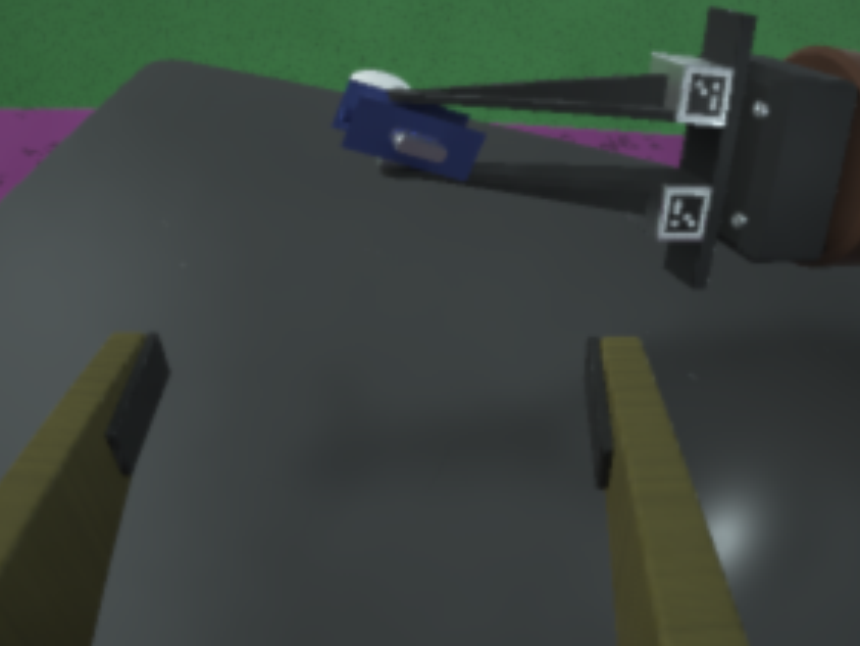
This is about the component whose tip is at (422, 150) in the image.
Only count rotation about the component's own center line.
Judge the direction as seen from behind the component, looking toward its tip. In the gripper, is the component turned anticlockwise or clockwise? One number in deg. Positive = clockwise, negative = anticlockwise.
-14.6

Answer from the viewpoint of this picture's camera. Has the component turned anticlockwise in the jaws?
no

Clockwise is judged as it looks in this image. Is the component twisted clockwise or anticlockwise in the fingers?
clockwise
